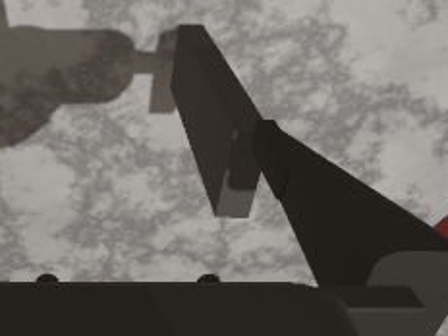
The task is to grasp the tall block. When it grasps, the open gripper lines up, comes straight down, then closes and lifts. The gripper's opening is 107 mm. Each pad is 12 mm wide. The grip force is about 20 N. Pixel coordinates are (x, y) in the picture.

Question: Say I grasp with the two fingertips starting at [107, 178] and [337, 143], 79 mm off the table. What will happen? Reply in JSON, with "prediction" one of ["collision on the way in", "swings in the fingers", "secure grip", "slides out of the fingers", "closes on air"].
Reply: {"prediction": "secure grip"}
